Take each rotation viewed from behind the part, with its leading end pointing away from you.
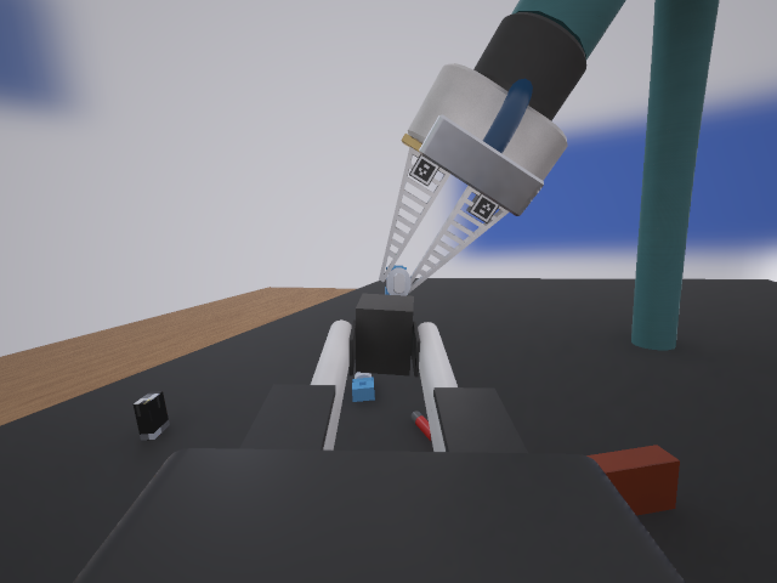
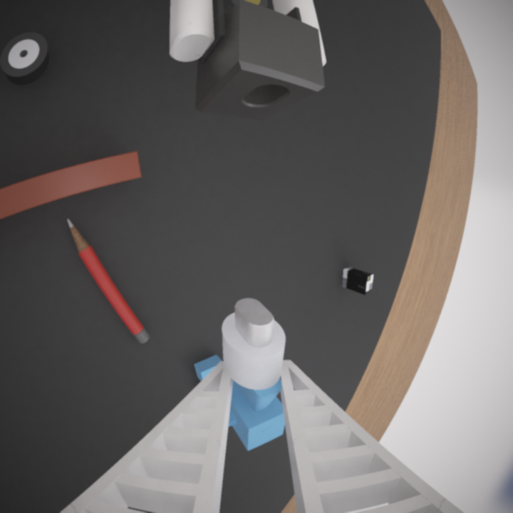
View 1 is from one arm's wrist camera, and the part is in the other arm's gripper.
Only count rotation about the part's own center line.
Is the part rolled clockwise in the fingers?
Yes
